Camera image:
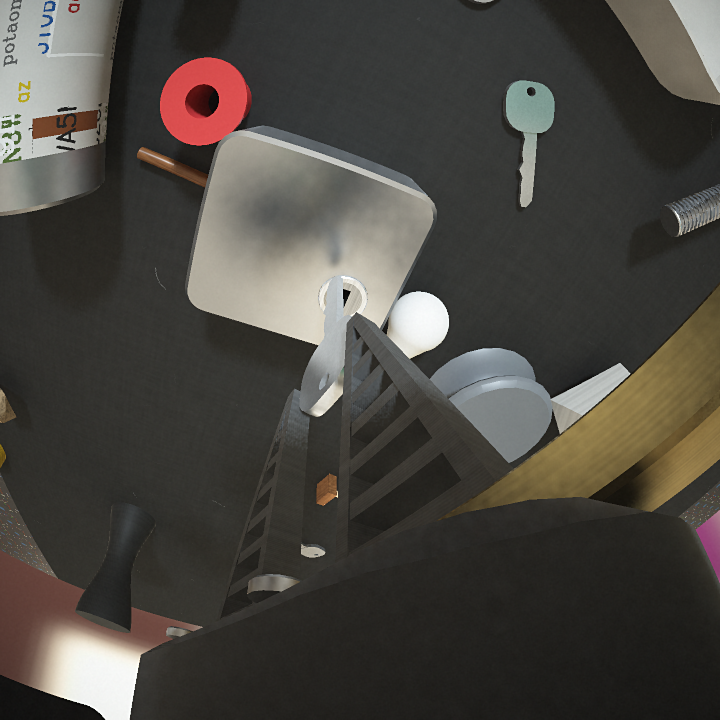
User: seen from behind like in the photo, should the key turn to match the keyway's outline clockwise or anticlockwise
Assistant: anticlockwise

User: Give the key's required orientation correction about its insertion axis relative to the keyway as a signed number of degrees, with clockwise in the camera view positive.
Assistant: -14°

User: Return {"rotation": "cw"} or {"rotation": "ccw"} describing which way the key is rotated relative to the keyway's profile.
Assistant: {"rotation": "cw"}

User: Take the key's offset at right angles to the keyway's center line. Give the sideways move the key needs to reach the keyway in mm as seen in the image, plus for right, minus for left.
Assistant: +3 mm

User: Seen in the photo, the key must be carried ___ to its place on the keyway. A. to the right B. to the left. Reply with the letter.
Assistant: A

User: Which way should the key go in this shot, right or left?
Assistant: It should go right.

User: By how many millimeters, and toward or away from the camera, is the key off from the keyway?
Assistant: 9 mm toward the camera.
